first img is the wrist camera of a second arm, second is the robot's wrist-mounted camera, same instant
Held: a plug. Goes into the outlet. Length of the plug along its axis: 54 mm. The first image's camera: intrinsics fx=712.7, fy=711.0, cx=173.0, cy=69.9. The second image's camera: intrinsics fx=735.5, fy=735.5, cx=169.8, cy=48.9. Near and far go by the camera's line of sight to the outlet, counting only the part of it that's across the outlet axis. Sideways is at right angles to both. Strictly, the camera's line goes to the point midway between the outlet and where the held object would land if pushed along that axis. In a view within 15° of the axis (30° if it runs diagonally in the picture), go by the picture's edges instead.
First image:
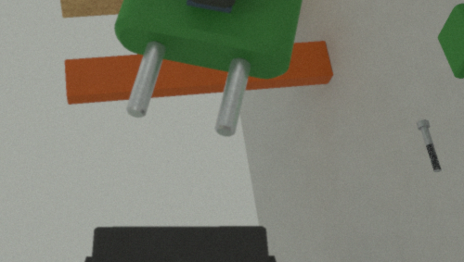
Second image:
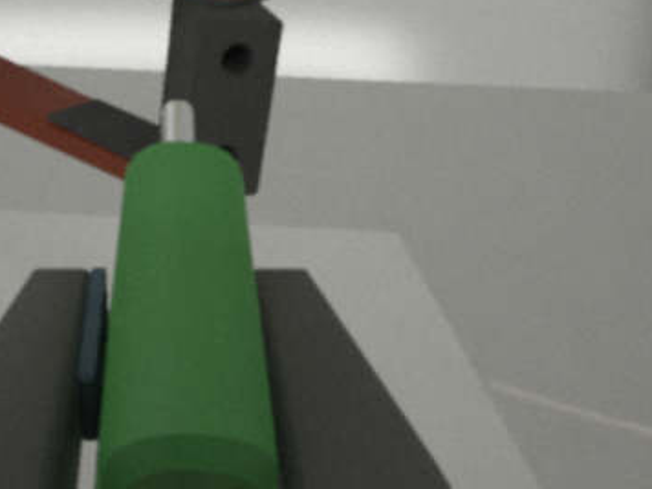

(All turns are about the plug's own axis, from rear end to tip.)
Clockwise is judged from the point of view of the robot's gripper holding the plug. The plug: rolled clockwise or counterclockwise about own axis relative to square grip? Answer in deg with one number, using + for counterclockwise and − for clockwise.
-6.9
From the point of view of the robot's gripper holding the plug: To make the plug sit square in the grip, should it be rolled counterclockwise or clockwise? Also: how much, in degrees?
counterclockwise, 6.9°
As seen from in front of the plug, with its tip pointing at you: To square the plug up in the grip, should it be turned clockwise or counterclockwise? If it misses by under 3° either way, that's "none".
clockwise
